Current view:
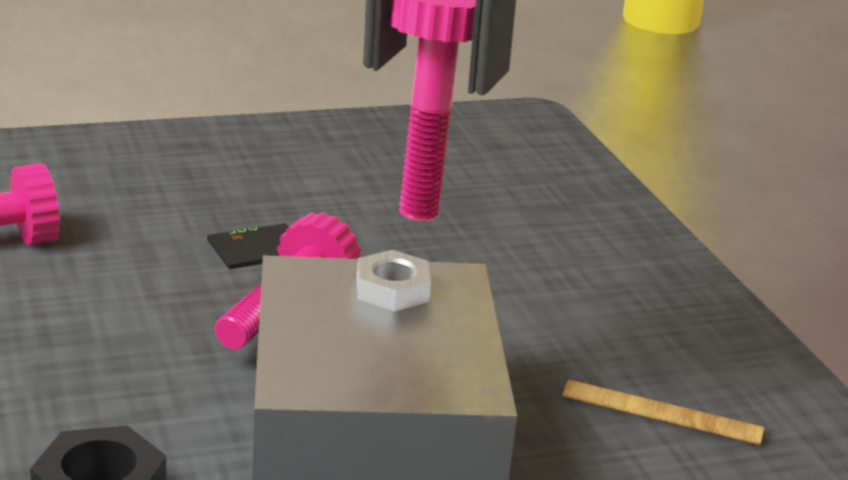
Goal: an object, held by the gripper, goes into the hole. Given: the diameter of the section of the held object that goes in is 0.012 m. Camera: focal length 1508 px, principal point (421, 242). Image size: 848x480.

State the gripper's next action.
Tilt the object's back end 5° toward the viewer, pivoting on its bottom. Move the object 6 mm to the left and 1 mm away from the viewer. Then slide it straight in.
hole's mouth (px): (394, 269)
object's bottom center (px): (418, 213)
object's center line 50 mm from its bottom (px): (437, 51)
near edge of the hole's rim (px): (393, 279)
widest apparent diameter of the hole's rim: 41 px
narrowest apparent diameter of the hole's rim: 20 px
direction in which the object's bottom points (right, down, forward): [-0.11, 0.91, 0.39]
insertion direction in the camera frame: [-0.08, 0.88, 0.47]
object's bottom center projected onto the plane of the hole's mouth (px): (413, 272)
